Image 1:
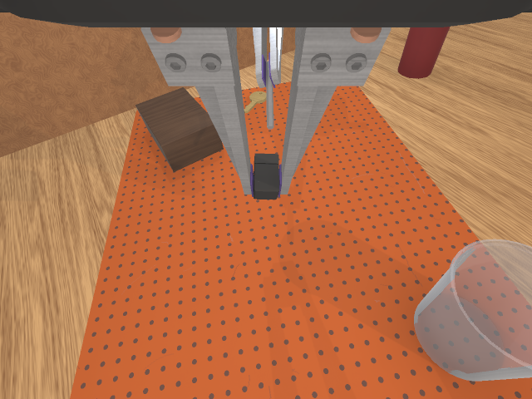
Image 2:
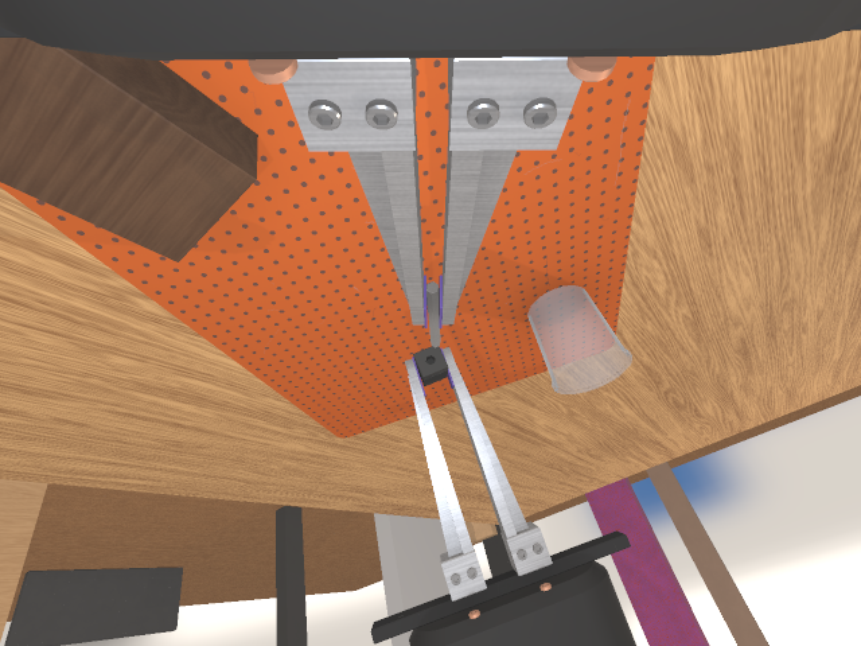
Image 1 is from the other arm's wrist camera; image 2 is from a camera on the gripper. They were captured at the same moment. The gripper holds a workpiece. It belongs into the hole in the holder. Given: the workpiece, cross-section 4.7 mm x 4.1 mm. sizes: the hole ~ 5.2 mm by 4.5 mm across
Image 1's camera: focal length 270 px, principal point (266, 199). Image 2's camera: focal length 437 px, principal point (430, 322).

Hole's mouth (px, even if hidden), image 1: (265, 159)
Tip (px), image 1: (270, 127)
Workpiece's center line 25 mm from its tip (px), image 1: (269, 97)
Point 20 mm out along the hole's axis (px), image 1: (265, 131)
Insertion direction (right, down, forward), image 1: [0.01, 0.92, -0.38]
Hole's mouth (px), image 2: (430, 360)
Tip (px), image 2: (435, 343)
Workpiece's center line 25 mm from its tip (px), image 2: (434, 323)
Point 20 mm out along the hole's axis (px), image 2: (429, 348)
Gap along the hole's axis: 23.8 mm
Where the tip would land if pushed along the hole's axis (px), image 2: (436, 357)
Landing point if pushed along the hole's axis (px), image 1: (270, 159)
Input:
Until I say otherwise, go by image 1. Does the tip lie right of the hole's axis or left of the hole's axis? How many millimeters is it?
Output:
Right, 3.1 mm
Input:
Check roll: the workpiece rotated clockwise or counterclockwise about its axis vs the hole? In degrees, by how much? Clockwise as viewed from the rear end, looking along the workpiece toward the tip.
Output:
Hard to tell from this view: probably between 21 deg clockwise and 14 deg counterclockwise. I'd look again from closer, or from another side.
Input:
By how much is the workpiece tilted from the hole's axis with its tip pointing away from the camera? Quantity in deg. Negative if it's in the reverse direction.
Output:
-1
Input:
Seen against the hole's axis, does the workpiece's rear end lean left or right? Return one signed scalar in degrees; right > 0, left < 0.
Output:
0
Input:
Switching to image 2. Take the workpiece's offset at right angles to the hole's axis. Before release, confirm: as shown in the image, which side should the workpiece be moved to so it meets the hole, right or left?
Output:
Left
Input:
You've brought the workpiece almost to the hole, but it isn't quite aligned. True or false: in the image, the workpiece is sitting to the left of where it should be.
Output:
False
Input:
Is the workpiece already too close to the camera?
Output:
No
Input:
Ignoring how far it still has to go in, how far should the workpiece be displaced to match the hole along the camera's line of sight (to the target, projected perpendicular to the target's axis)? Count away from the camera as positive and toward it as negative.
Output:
-1.4 mm
